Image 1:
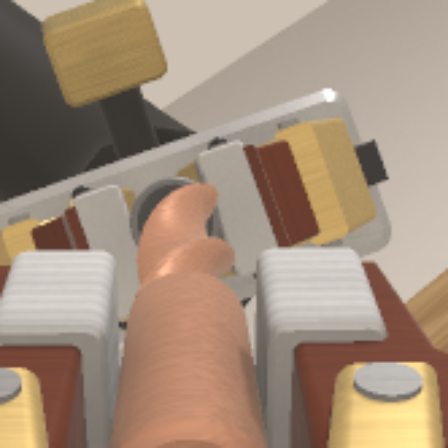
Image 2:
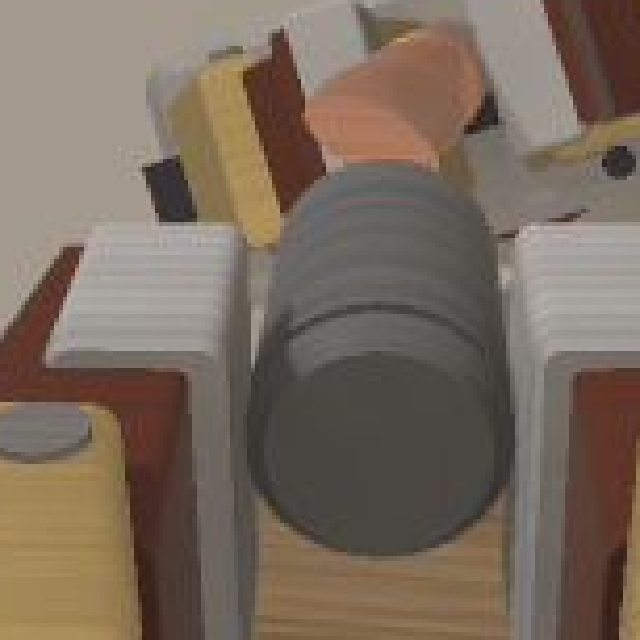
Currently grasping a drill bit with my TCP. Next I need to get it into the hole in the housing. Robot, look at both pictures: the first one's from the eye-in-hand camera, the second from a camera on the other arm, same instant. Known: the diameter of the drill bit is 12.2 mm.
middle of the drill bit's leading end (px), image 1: (185, 216)
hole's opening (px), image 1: (175, 222)
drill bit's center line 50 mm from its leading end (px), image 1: (187, 331)
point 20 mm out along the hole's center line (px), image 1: (175, 220)
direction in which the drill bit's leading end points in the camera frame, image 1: [-0.01, -0.25, 0.97]
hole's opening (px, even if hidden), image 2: (386, 260)
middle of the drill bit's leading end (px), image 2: (371, 140)
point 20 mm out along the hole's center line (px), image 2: (390, 157)
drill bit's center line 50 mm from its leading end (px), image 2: (423, 89)
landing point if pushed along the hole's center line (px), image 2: (363, 259)
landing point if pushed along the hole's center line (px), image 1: (184, 219)

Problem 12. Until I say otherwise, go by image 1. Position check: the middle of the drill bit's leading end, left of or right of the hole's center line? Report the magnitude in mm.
right, 1 mm

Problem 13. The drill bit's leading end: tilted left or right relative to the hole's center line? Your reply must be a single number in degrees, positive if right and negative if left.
0

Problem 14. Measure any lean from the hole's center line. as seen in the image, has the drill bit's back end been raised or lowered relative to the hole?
it's been lowered.

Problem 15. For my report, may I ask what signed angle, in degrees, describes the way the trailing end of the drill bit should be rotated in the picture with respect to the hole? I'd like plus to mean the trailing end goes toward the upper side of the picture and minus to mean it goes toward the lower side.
+14°
